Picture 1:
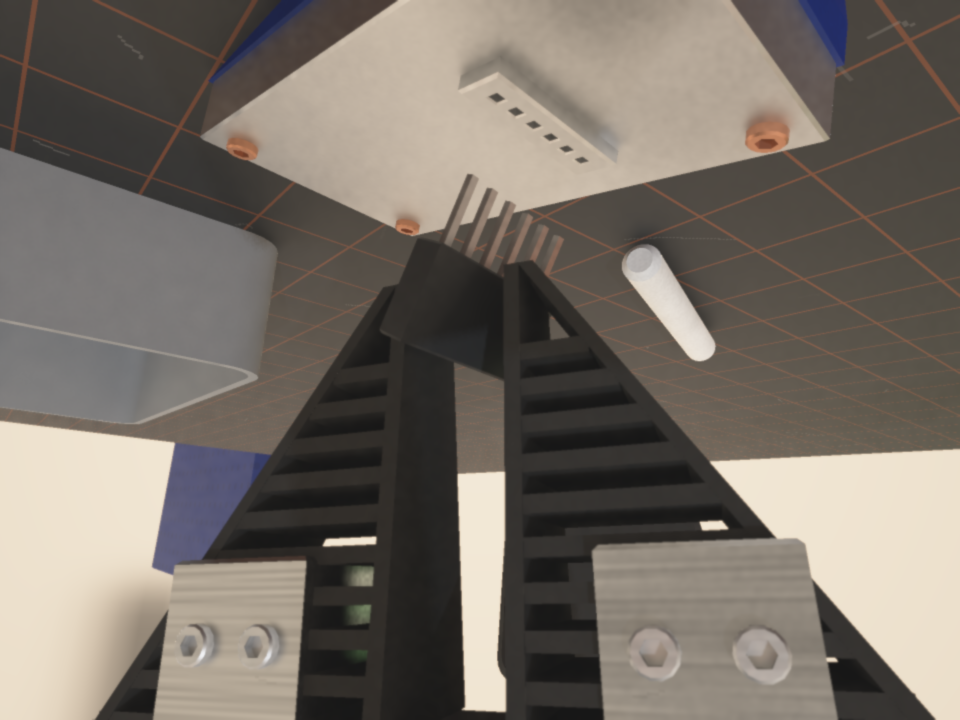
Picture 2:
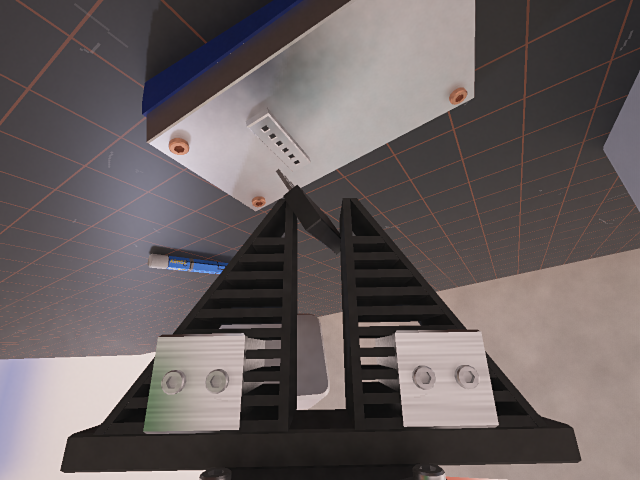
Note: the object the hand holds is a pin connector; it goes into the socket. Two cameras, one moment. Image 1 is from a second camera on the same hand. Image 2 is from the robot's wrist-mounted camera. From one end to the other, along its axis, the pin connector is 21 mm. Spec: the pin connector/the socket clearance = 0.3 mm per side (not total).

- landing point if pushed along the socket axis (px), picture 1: (534, 119)
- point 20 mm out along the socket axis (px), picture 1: (518, 276)
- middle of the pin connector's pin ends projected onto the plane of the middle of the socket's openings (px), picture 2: (284, 154)
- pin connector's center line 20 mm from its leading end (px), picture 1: (457, 355)
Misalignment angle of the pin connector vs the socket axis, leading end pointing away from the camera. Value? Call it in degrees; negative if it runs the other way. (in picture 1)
-9
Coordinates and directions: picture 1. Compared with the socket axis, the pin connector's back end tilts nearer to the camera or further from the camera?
further
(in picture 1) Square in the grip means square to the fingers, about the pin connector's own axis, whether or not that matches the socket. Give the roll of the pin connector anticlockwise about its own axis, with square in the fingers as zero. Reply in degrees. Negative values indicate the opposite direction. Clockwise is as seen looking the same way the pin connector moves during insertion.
24
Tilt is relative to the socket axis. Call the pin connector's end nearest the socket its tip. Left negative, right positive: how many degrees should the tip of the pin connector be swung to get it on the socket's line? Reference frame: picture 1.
-14°
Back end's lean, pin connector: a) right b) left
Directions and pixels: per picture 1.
b
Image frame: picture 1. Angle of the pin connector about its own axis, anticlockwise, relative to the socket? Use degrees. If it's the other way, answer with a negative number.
-3
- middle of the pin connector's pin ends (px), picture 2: (292, 185)
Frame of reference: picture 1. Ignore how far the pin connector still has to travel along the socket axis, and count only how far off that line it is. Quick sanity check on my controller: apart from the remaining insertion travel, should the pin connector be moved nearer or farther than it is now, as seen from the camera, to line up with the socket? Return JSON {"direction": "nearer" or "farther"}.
{"direction": "farther"}
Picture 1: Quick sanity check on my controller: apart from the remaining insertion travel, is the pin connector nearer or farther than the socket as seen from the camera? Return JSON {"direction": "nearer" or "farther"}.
{"direction": "nearer"}
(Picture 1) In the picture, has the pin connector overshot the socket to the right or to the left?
It has overshot to the left.
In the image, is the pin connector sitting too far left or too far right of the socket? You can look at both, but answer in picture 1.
Left
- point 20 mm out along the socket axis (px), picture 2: (296, 202)
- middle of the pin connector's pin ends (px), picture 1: (519, 208)
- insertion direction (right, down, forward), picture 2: [-0.25, -0.87, 0.43]
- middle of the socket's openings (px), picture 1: (542, 132)
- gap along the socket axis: 12.2 mm
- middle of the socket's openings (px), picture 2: (282, 147)
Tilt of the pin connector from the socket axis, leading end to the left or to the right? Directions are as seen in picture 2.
left
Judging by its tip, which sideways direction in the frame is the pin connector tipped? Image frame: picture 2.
Left
